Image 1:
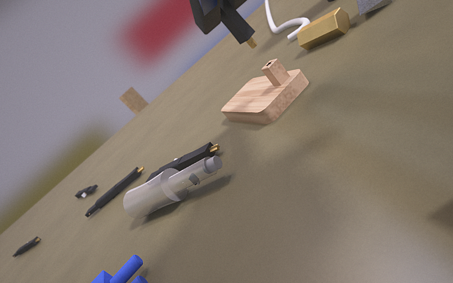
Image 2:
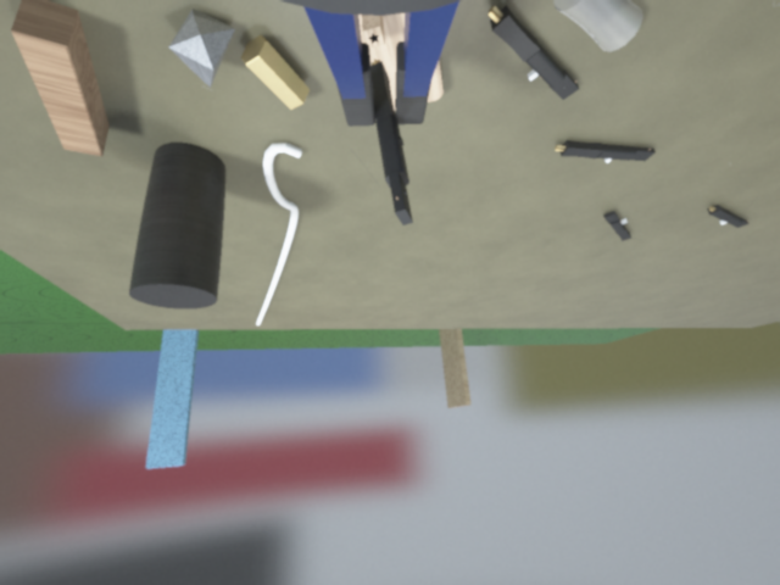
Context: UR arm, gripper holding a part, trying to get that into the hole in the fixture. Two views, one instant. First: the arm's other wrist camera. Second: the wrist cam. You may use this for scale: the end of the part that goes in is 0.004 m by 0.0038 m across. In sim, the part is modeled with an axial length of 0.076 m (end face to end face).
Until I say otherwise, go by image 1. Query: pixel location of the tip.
(254, 46)

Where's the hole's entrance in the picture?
(268, 63)

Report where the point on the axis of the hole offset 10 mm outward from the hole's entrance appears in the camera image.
(258, 49)

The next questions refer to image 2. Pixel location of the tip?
(376, 62)

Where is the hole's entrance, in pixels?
(374, 38)

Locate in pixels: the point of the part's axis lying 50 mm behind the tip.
(393, 157)

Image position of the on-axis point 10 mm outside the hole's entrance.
(375, 55)

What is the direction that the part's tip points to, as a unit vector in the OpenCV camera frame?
[-0.14, -0.92, 0.35]

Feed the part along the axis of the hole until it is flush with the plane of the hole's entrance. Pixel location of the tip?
(374, 41)

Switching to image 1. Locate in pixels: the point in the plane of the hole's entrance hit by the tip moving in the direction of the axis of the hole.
(267, 64)

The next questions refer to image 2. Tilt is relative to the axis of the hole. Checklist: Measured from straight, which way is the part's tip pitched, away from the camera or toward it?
The tip is pitched 2° away from the camera.

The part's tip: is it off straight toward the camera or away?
Away, by 2°.

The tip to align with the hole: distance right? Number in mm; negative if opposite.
-0.1

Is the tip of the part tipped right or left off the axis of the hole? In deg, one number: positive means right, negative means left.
-4

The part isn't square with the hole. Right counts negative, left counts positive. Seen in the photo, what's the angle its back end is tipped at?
-4°

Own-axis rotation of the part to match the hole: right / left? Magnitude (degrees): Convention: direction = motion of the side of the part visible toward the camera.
Can't tell exactly from this view: probably between 3° left and 30° right. A closer look or another angle would help.

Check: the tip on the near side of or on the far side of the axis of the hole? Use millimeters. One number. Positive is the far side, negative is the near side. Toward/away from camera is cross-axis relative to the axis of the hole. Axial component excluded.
1.2

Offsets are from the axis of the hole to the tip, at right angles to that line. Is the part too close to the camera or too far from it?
Too far

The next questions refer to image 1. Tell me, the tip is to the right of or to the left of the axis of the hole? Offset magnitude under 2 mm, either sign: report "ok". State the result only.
ok

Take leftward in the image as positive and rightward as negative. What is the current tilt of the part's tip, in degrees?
-4°

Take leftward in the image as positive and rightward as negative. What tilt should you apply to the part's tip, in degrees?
4°
